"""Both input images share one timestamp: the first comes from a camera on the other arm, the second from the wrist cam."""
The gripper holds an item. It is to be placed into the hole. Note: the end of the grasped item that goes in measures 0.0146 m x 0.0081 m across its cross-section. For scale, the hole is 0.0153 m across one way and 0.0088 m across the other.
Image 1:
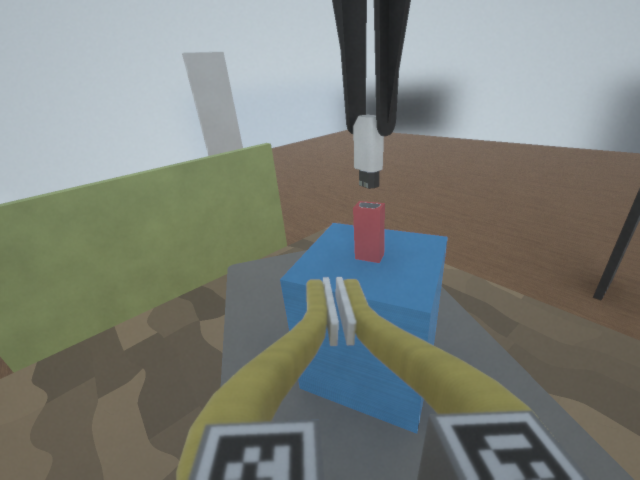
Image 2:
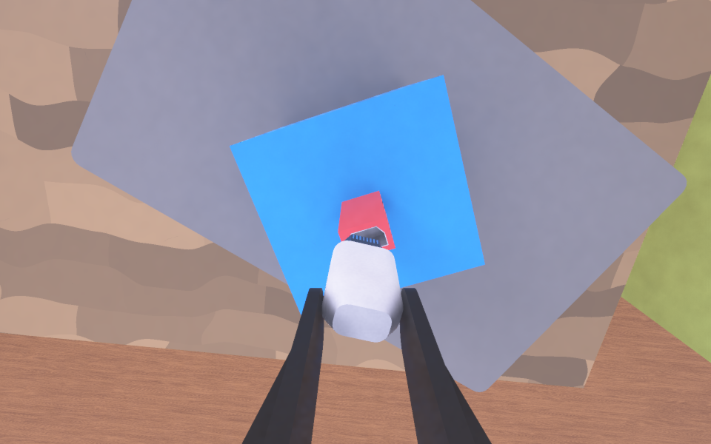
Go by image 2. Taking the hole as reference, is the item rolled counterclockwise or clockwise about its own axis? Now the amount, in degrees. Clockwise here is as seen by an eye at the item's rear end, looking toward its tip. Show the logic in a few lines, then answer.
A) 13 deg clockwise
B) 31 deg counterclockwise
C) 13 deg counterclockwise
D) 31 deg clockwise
Across its tip, its midline runs from (343, 242) to (382, 251)
Matched to the hole, that would run from (343, 252) to (382, 241)
So it's rolled about 31° clockwise
Answer: D
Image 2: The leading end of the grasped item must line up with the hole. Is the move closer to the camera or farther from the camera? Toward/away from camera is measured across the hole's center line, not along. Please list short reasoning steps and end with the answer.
Image 2: tip at (362, 247), hole at (366, 240)
Image 1: tip at (367, 185), hole at (369, 205)
Let g be the gap along the axis, d the offset away from image 2's camera, and s the offset to the right in image 2
s ≈ -1.8 mm
In image 2 it looks 2.4 mm out along the axis: 0.37 g + 0.93 d + 0.02 s = 2.4
In image 1 it looks 14.0 mm out along the axis: 0.92 g + 0.33 d + 0.2 s = 14.0
Solving: g = 17.1 mm, d = -4.2 mm
Answer: farther
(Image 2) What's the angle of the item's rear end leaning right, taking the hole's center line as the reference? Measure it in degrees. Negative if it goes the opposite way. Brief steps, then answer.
Tip at (362, 247)
30 mm back along its center line: (362, 288)
If it were straight, that would be at (364, 288)
The difference has a component of 2.5 px left
At about 3.52 px/mm, that's 2.5 / 3.52 = 0.7 mm
Its rear end leans asin(0.7 / 30) = 1° that way, so its tip points right
Answer: -1
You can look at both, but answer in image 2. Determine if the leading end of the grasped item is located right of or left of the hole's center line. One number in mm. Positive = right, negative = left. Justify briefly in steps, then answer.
Tip at (362, 247), hole at (366, 240)
Gap along the axis ≈ 17.0 mm
Pushed straight in, it lands at (362, 230)
Its miss has a component of 4.3 px left
Scale that way ≈ 2.44 px/mm
Offset = 4.3 / 2.44 = 1.8 mm
Answer: -1.8
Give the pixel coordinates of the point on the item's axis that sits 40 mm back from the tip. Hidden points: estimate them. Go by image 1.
(368, 127)
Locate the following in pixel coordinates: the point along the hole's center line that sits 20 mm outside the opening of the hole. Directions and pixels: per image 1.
(368, 179)
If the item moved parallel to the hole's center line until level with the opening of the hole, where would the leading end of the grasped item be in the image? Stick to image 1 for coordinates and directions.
(368, 207)
